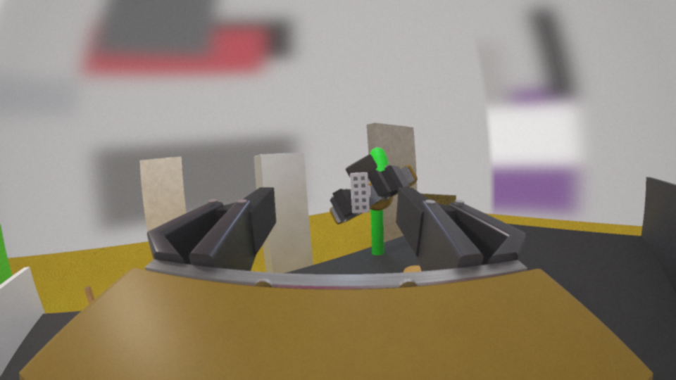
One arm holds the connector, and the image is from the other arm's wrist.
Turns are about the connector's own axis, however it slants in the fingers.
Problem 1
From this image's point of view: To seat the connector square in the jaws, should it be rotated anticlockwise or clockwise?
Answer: anticlockwise

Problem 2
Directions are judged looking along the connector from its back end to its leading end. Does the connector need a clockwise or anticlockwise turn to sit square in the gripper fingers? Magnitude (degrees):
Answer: 26° clockwise

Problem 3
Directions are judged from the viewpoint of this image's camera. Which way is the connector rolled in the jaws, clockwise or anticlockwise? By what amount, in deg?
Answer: 26° clockwise
